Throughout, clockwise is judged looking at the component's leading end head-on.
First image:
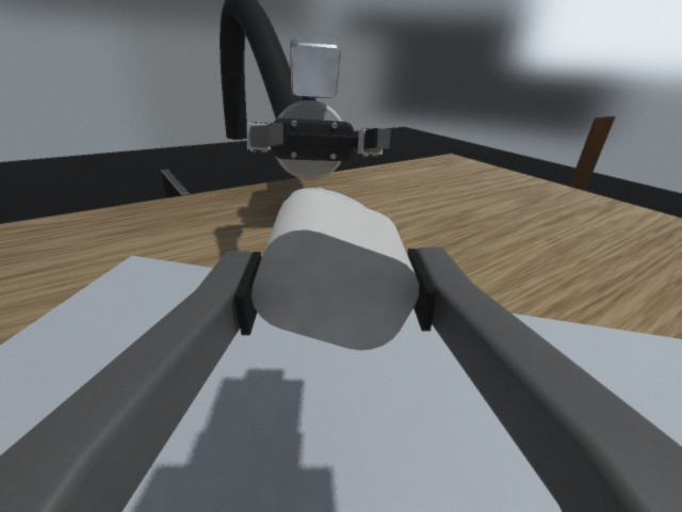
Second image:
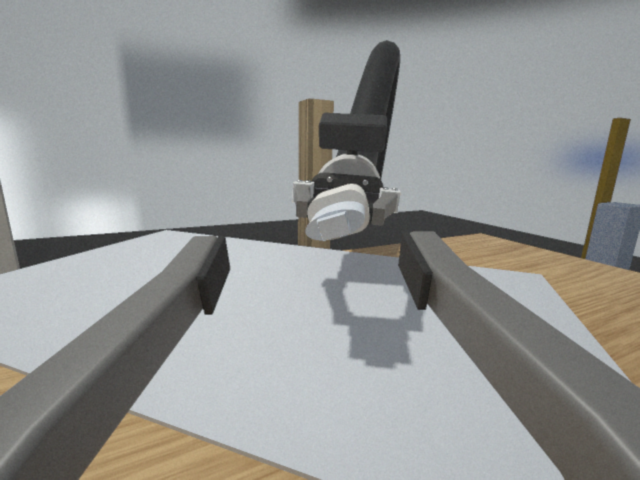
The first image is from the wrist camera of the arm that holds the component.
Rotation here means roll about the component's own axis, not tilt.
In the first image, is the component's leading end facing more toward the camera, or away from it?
Away
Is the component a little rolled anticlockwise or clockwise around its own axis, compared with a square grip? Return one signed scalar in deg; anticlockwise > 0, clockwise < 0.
22
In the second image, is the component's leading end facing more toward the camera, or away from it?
Toward
